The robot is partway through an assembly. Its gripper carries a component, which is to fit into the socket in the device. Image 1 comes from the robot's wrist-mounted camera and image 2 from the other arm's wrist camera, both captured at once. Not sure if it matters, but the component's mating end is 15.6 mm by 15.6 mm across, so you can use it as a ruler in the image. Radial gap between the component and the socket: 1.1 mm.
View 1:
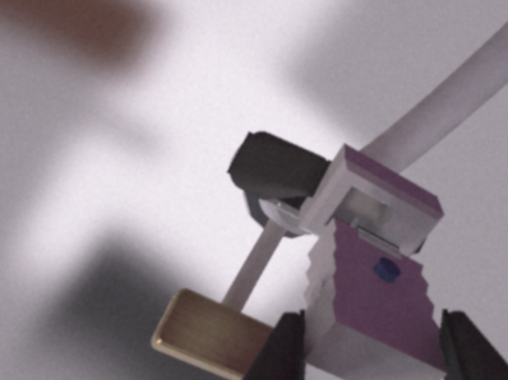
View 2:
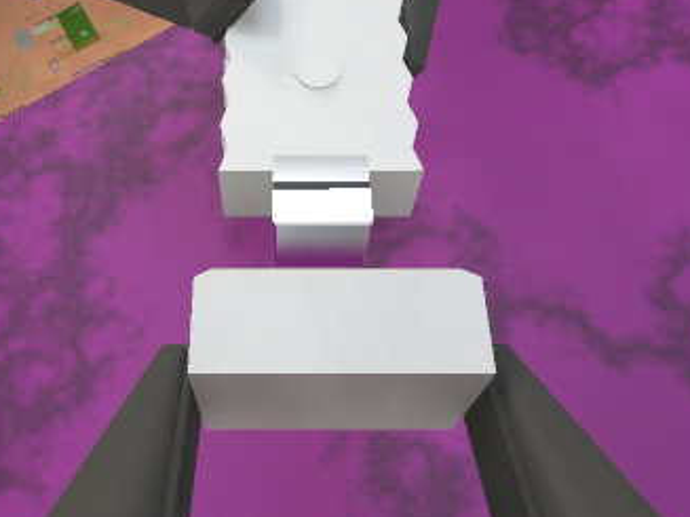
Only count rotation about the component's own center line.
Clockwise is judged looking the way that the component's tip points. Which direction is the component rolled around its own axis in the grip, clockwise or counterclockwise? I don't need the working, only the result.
Clockwise
